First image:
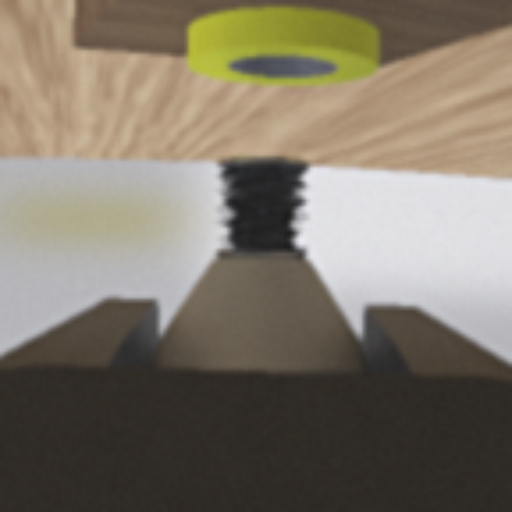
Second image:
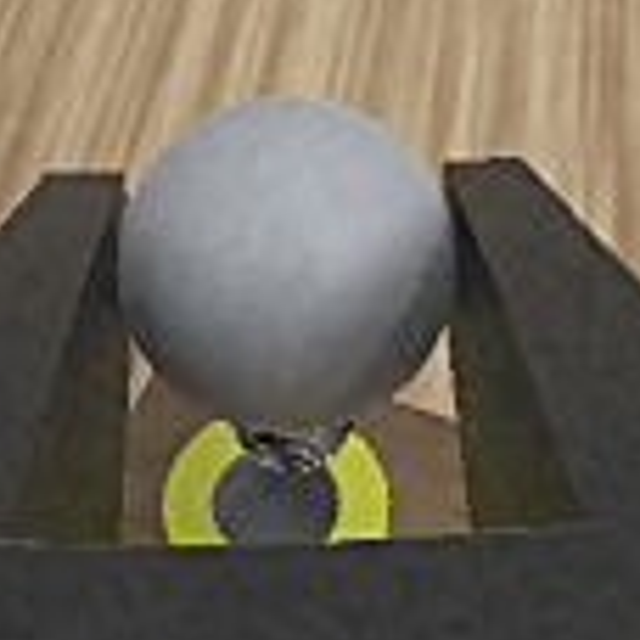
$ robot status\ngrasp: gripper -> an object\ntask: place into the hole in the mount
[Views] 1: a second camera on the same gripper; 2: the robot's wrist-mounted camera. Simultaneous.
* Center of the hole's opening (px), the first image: [282, 67]
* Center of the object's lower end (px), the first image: [263, 161]
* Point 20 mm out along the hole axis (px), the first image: [279, 232]
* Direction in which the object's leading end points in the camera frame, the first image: [0.02, -1.00, -0.10]
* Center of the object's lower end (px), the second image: [293, 420]
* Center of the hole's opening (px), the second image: [275, 502]
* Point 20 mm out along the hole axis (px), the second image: [270, 415]
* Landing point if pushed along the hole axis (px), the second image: [295, 468]
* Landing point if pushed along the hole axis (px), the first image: [265, 73]
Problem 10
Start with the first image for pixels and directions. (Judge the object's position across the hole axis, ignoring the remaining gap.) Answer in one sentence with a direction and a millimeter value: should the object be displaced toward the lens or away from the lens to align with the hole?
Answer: It should be displaced 3.9 mm toward the lens.
